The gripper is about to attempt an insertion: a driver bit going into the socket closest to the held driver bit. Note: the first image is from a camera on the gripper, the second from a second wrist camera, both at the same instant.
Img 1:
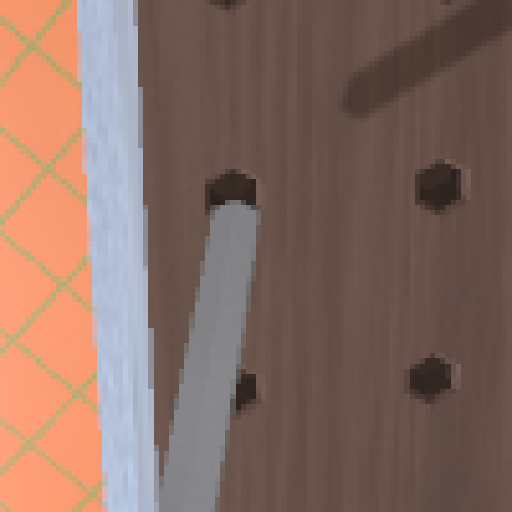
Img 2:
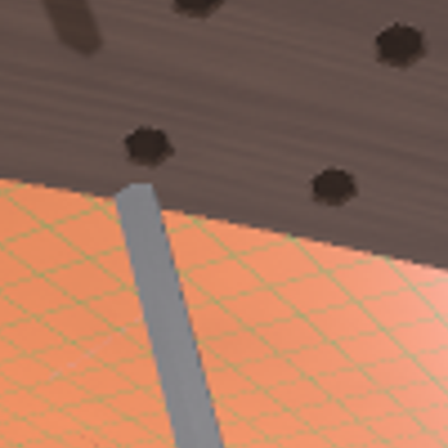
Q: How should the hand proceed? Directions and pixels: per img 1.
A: Swing the driver bit's rear end 13.6 degrees to the right and 16.2 degrees nearer to the camera, pivoting on its tip. Shift the driver bit 1 mm further from the camera. Then push it straight in.

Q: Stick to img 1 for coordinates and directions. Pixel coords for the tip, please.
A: (236, 218)

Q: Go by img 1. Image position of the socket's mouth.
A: (234, 196)

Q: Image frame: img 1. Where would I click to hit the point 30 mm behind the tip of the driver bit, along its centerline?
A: (195, 462)

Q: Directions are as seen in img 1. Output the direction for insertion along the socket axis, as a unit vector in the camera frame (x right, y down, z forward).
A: [-0.02, -0.33, 0.94]

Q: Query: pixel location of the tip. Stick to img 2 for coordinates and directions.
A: (134, 193)

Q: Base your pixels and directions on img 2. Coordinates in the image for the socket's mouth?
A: (146, 146)

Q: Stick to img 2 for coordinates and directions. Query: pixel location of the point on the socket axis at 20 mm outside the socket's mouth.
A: (137, 273)

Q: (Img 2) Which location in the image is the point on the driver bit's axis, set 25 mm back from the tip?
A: (188, 400)

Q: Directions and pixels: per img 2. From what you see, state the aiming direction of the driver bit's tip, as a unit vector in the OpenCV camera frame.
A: [-0.24, -0.92, 0.31]

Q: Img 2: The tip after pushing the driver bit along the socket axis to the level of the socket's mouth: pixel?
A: (138, 147)

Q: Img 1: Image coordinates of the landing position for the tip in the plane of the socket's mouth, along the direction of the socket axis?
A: (230, 188)
